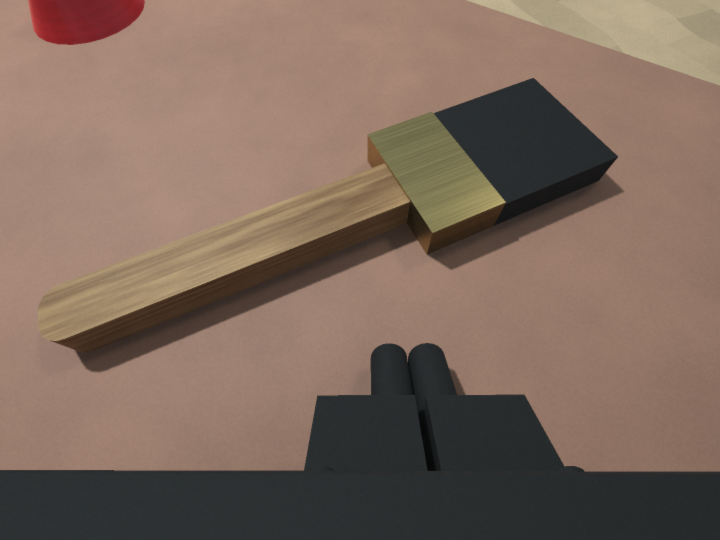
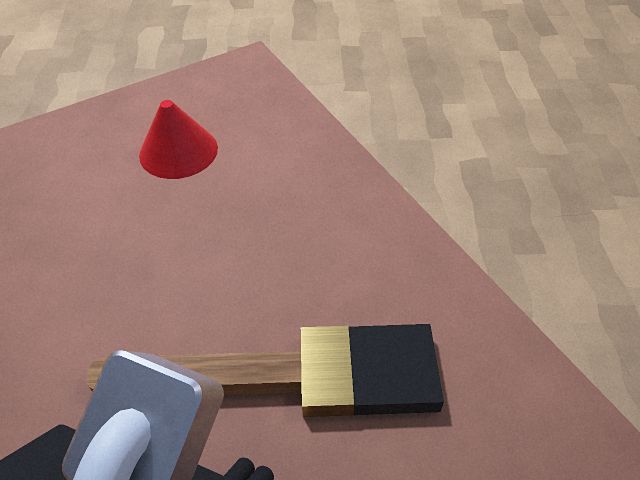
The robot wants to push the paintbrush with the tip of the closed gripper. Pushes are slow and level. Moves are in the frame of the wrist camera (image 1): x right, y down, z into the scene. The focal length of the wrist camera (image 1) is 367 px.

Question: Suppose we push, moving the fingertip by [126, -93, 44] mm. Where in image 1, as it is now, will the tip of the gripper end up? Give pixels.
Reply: [712, 93]

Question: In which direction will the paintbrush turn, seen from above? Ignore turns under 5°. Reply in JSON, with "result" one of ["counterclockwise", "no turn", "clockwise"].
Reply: {"result": "no turn"}

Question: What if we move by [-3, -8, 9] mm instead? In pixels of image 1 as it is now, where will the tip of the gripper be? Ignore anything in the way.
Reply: [391, 324]

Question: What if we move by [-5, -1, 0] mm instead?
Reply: [389, 355]

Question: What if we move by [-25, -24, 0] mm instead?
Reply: [315, 269]
